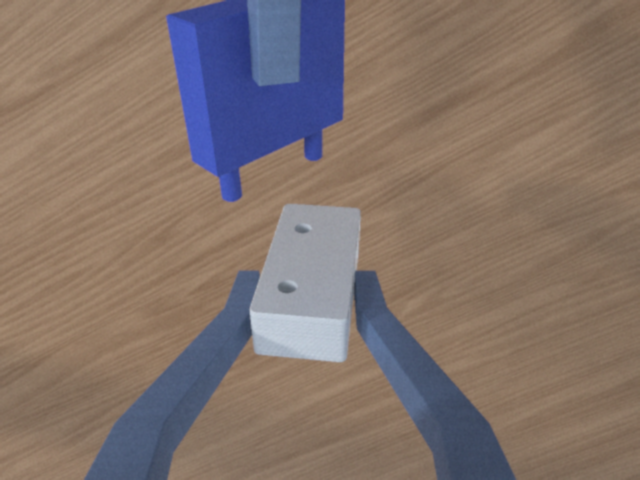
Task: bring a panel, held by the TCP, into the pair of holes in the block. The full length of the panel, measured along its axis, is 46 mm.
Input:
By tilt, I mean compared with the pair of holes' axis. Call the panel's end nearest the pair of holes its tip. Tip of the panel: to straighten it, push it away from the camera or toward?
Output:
Toward

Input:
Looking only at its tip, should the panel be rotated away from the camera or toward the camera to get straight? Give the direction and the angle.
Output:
Toward the camera, 3°

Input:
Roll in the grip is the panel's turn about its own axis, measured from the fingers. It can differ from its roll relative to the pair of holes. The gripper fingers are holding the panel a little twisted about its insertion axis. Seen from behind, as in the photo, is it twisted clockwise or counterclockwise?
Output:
Counterclockwise

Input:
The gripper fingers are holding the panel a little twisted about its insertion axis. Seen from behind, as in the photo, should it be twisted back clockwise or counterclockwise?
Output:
Clockwise

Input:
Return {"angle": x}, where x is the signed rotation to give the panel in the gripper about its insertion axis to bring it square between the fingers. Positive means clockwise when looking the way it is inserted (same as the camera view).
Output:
{"angle": 24}

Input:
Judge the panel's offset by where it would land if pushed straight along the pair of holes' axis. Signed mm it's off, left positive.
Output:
5 mm

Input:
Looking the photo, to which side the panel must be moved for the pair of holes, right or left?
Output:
Right

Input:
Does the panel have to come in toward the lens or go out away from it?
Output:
in

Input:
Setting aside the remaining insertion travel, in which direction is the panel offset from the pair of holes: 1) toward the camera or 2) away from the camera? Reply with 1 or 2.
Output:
2

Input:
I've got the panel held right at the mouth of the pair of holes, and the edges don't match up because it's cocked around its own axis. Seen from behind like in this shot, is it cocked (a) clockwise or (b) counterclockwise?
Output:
a
